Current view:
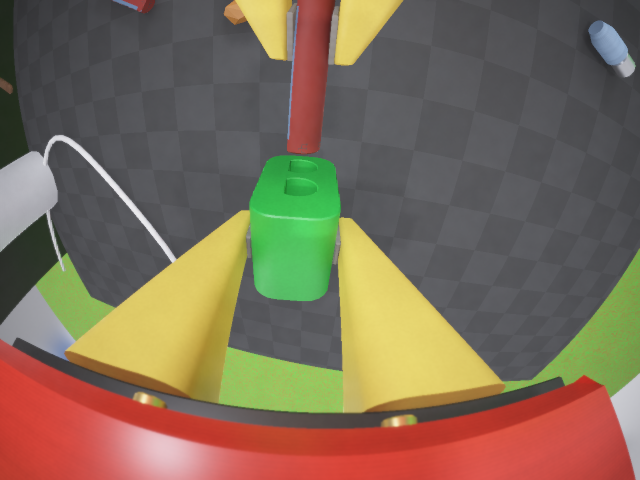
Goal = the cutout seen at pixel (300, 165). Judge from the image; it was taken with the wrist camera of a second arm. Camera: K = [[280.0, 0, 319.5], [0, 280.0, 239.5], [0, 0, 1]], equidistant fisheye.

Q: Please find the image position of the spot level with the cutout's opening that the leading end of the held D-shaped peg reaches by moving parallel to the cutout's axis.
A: [298, 177]
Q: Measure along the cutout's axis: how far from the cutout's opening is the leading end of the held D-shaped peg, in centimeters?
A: 1.03 cm
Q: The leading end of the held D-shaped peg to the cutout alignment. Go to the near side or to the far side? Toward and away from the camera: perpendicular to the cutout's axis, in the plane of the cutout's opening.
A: Far side
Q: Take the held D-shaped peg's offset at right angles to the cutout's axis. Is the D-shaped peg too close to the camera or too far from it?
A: Too close
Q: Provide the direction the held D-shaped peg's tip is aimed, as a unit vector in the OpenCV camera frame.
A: [-0.09, 0.80, 0.59]
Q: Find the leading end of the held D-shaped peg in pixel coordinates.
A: [300, 148]
